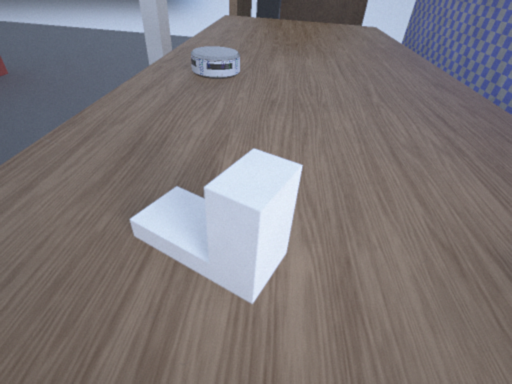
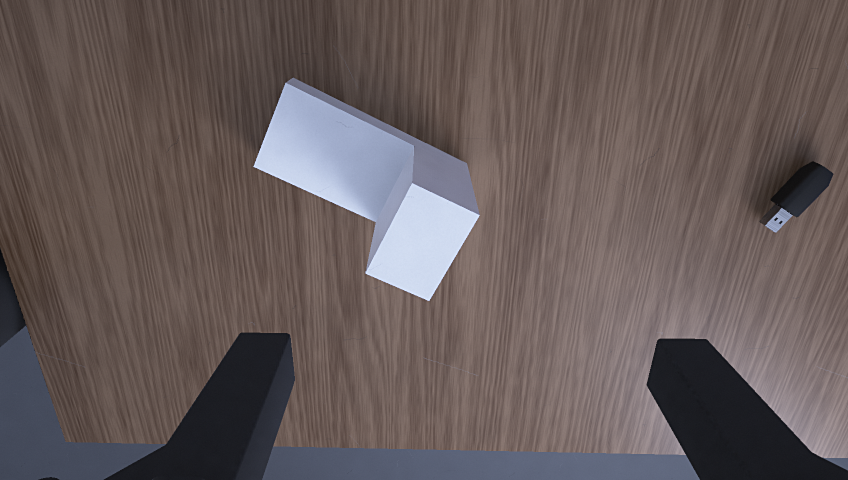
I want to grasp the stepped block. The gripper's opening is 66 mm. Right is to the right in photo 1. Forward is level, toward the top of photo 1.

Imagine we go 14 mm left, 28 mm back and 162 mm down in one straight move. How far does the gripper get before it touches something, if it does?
All the way
